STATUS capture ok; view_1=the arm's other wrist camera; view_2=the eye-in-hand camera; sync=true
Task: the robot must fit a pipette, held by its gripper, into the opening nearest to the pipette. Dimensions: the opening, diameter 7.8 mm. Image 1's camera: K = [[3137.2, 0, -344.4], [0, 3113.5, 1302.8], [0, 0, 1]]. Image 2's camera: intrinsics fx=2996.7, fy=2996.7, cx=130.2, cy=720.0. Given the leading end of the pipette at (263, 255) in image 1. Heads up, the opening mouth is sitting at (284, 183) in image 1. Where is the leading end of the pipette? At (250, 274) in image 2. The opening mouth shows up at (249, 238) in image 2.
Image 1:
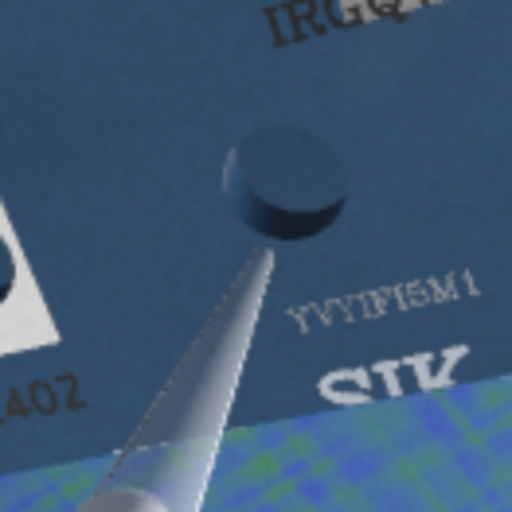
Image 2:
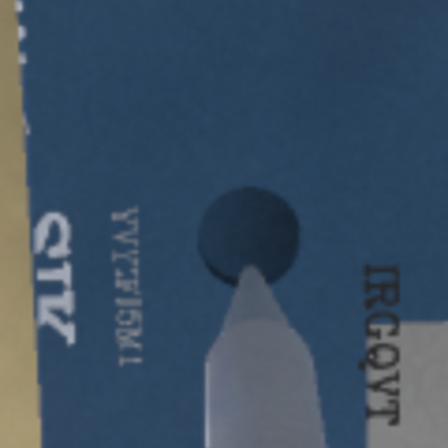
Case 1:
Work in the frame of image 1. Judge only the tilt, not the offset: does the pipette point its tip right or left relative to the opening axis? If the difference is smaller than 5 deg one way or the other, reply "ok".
ok
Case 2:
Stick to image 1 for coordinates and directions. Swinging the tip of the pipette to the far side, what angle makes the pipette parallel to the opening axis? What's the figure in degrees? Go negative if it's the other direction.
0
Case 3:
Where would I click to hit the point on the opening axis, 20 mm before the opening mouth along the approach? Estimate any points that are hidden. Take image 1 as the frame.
(196, 370)
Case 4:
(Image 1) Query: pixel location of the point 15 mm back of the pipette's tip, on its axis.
(196, 400)
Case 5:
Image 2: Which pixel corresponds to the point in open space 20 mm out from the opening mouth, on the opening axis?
(254, 298)
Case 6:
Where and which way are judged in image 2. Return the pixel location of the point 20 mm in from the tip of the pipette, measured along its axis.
(256, 340)
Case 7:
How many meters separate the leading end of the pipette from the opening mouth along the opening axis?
0.0082 m
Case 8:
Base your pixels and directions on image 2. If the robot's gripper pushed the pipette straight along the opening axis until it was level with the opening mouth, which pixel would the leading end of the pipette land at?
(248, 250)
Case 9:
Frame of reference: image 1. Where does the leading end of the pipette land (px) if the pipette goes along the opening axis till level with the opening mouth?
(298, 181)
